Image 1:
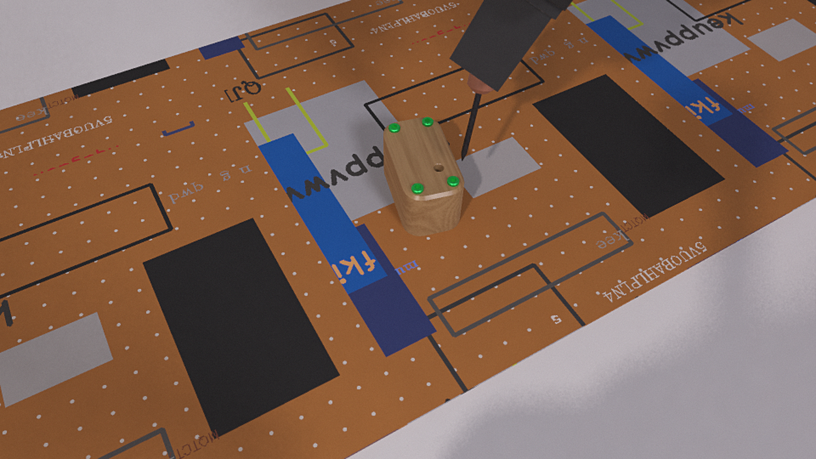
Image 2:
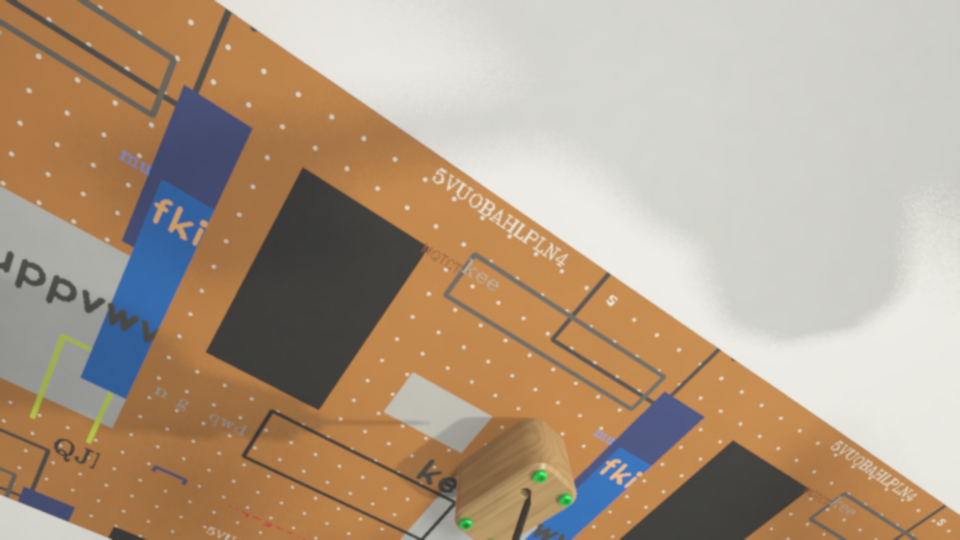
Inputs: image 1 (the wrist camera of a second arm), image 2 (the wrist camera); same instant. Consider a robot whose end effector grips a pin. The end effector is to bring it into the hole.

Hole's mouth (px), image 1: (438, 167)
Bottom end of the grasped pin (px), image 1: (462, 161)
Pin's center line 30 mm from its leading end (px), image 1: (478, 92)
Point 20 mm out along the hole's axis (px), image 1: (441, 133)
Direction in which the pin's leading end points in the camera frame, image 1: [-0.17, 0.82, 0.54]
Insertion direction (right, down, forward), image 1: [-0.02, 0.61, 0.80]
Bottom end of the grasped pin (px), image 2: (530, 494)
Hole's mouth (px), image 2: (525, 492)
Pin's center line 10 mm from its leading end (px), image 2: (522, 518)
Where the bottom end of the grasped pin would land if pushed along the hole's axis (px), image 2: (527, 472)
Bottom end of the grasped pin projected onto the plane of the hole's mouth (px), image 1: (460, 176)

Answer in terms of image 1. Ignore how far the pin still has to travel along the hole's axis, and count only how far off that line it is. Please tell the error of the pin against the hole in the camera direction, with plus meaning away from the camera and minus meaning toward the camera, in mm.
-3.8 mm

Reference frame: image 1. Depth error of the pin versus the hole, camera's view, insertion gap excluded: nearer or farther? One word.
nearer

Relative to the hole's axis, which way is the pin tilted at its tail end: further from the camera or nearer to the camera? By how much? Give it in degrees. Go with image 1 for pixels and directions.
Further, 20°

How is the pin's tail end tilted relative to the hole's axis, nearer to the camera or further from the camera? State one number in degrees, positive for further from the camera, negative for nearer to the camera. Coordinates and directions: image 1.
20

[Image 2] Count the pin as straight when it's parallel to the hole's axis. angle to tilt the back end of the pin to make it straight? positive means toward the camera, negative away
-3°

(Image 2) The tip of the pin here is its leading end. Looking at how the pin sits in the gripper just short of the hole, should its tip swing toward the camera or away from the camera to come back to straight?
Its tip should swing 3° toward the camera.
